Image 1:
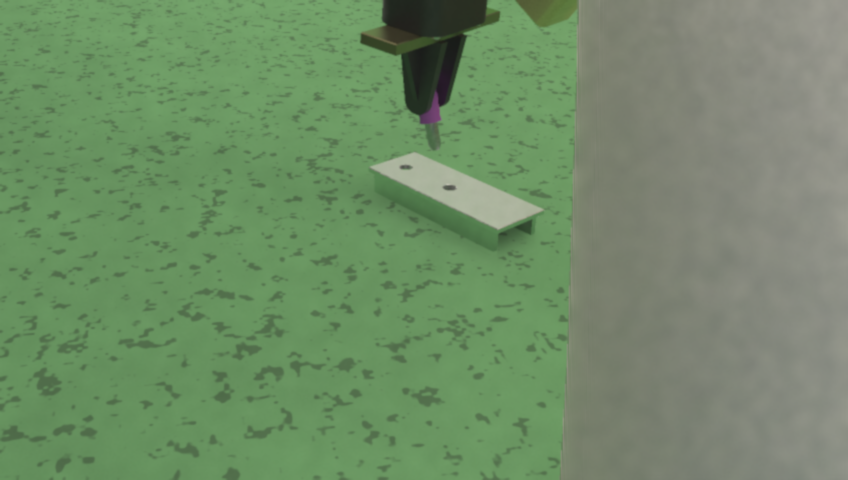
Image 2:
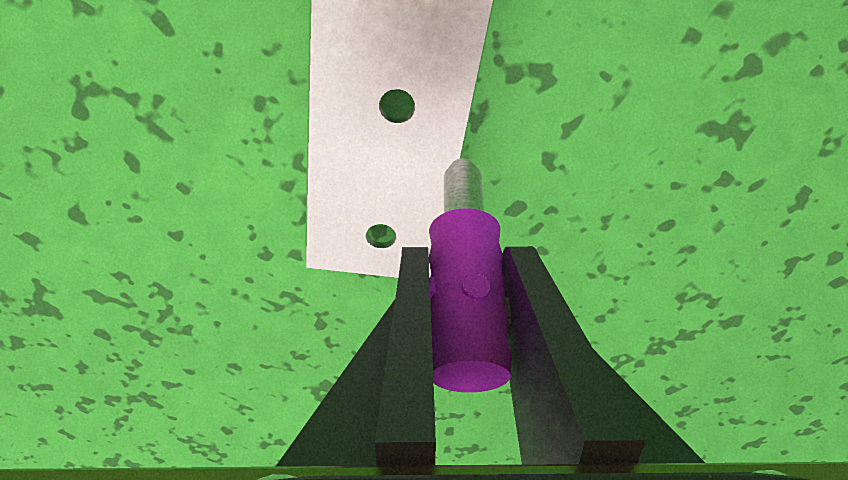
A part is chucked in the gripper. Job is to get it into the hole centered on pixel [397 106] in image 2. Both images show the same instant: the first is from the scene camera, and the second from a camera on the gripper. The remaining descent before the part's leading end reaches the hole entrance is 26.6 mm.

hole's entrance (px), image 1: (449, 187)
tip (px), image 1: (435, 149)
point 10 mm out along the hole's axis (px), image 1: (450, 171)
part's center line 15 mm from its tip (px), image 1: (430, 122)
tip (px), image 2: (462, 166)
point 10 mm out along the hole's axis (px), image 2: (395, 124)
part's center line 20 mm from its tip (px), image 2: (465, 253)
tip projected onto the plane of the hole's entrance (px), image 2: (454, 110)
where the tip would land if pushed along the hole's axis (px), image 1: (433, 194)
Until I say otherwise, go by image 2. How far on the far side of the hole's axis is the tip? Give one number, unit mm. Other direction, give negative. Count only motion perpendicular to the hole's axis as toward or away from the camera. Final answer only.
1.3
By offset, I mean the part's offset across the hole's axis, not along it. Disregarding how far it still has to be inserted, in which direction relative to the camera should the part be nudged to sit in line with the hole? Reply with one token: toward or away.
toward
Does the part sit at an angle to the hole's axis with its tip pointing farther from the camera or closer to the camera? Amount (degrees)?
16.3° closer
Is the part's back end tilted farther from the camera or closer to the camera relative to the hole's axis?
farther
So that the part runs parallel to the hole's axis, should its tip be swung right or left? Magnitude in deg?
1.6° left
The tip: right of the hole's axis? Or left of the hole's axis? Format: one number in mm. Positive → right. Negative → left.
13.2
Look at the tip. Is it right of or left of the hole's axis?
right
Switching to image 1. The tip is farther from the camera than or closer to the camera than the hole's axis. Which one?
closer
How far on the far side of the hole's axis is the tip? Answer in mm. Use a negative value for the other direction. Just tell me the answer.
-10.0
